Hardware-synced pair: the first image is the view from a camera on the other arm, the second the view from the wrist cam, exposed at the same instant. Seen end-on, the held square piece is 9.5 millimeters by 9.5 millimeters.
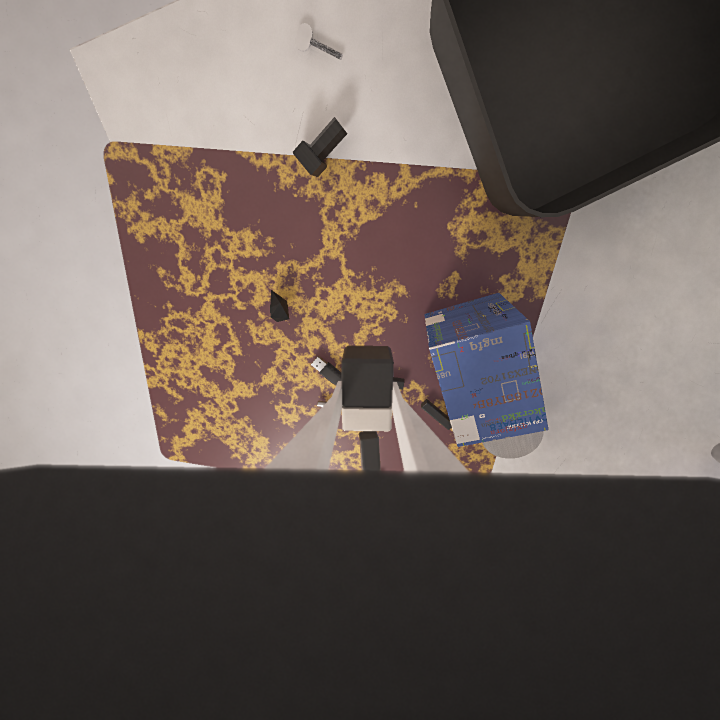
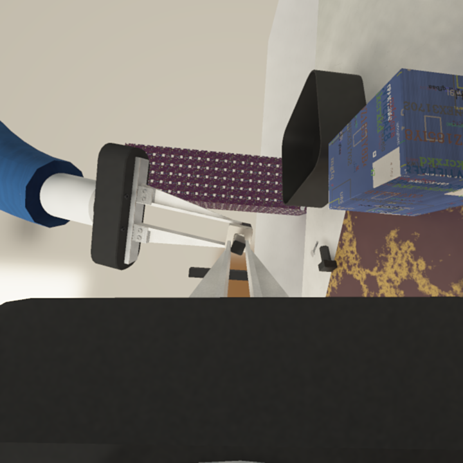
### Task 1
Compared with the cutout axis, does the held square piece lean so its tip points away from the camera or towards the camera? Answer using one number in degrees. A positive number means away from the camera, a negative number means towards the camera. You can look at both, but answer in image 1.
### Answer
1.8
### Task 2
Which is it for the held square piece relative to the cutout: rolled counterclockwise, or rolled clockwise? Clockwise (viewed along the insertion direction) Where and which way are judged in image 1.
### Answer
clockwise
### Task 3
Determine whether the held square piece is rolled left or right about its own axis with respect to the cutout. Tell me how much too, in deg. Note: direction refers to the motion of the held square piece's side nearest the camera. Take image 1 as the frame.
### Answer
right, 9.6 degrees
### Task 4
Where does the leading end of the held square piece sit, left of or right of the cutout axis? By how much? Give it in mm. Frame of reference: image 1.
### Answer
right, 1 mm
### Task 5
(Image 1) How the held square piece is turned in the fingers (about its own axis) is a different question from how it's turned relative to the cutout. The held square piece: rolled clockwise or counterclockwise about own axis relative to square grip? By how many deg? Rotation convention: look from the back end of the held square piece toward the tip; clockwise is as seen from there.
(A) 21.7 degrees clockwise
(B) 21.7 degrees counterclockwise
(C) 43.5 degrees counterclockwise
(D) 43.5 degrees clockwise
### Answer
A
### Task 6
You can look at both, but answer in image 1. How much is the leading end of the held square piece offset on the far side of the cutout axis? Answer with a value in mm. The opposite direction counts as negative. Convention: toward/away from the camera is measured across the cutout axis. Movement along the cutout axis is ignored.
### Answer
0
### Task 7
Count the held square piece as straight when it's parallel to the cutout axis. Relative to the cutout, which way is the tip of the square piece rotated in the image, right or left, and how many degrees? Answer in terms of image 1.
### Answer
Left, 4.4 degrees
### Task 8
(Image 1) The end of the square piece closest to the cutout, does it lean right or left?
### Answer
It leans left.
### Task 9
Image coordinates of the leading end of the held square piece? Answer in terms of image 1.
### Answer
(368, 434)
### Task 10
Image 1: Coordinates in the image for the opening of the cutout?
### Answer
(366, 419)
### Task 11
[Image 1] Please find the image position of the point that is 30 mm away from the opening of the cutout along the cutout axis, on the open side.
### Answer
(366, 468)
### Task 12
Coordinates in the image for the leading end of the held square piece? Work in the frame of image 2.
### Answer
(238, 240)
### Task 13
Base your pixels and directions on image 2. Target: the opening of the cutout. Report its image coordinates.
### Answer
(238, 239)
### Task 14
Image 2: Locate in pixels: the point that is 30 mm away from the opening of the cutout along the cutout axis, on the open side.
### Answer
(238, 247)
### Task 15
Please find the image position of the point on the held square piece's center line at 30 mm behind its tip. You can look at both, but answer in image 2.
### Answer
(238, 245)
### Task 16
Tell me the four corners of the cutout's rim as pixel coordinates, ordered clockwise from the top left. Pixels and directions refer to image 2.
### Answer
(234, 233), (244, 235), (242, 245), (232, 243)
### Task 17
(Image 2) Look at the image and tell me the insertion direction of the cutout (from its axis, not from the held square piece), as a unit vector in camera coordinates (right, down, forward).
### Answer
[0.03, -0.19, 0.98]
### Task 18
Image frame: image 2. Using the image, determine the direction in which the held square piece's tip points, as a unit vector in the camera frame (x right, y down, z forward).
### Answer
[0.05, -0.11, 0.99]
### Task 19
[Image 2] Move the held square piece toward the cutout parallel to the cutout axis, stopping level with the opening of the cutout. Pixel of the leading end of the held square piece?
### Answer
(238, 238)
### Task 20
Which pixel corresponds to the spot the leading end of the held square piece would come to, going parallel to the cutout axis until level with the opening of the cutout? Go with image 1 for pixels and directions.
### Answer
(368, 419)
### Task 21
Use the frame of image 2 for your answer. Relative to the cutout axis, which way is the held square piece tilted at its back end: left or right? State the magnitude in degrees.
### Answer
left, 0.9 degrees
